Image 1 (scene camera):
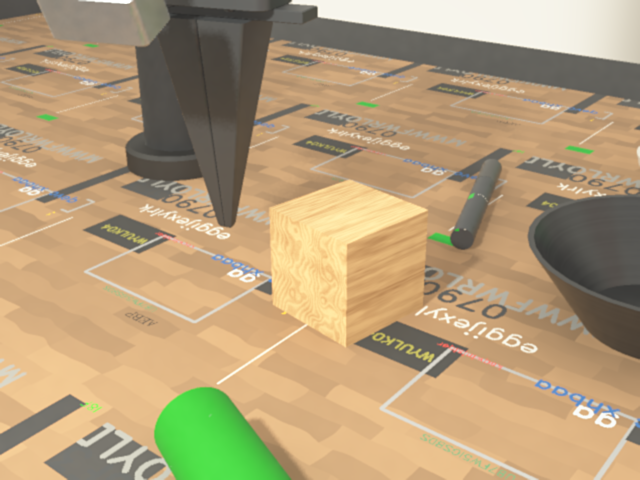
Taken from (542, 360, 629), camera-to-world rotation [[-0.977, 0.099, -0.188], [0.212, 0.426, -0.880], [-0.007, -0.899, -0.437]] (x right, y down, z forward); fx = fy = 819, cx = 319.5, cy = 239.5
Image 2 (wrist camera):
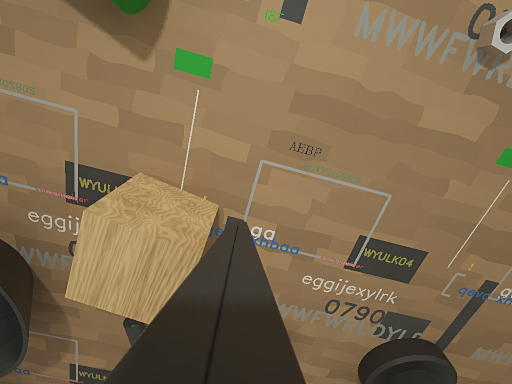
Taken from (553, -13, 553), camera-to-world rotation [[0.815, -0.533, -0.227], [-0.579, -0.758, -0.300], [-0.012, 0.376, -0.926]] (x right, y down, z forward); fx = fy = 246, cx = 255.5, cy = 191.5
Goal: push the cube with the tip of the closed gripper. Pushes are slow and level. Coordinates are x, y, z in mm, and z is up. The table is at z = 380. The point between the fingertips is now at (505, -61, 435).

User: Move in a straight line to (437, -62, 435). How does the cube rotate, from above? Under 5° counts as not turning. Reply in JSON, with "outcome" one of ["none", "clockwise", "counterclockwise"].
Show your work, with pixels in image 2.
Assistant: The push goes from (238, 224) to (150, 280).
In image 2, it goes mostly left.
The center of mass is at (152, 245). Projected to the push's height, it's at (137, 267).
The push's line passes below the center of mass.
Pushing left, below the center of mass, turns it clockwise.
Answer: {"outcome": "clockwise"}

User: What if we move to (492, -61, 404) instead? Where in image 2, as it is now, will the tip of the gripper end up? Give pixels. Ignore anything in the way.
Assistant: (227, 211)
